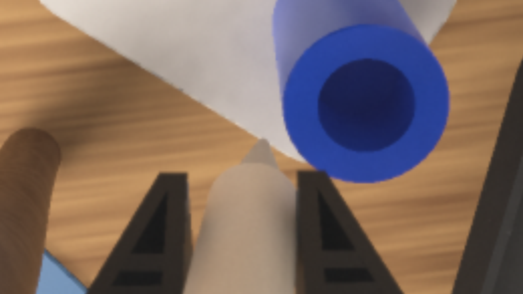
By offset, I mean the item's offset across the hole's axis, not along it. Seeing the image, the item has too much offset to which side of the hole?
The left
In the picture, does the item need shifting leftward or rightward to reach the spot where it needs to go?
It needs shifting rightward.
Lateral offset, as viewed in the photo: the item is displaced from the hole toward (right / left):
Left
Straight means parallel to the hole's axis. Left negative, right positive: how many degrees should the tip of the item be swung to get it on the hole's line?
-5°
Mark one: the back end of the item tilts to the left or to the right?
left
